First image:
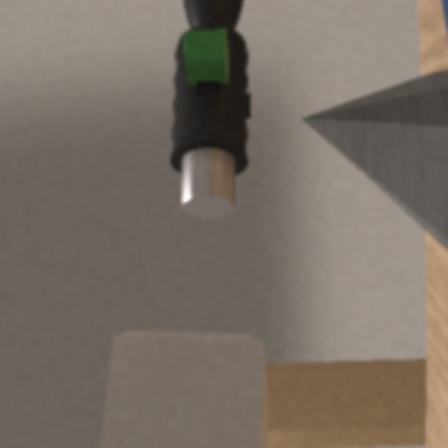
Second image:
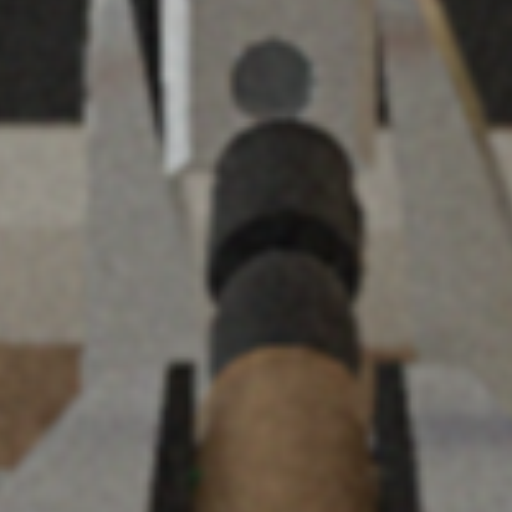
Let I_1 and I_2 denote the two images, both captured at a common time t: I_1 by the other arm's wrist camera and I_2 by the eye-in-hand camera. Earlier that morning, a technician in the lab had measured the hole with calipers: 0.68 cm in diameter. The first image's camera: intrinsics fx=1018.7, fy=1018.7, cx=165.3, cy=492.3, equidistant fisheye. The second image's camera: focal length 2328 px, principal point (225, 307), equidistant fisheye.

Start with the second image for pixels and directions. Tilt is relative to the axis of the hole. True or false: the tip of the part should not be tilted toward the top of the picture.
True

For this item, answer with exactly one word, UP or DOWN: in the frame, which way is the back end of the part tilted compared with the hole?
DOWN

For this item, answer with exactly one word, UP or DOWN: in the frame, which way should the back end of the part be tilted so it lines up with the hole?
UP

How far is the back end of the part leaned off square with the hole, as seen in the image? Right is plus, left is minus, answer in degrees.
-2°

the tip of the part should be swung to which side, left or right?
left

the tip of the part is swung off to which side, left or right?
right

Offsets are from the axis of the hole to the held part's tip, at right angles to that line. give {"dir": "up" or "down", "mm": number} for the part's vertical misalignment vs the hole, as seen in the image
{"dir": "down", "mm": 1.7}

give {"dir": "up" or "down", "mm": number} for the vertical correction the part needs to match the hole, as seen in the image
{"dir": "up", "mm": 1.7}
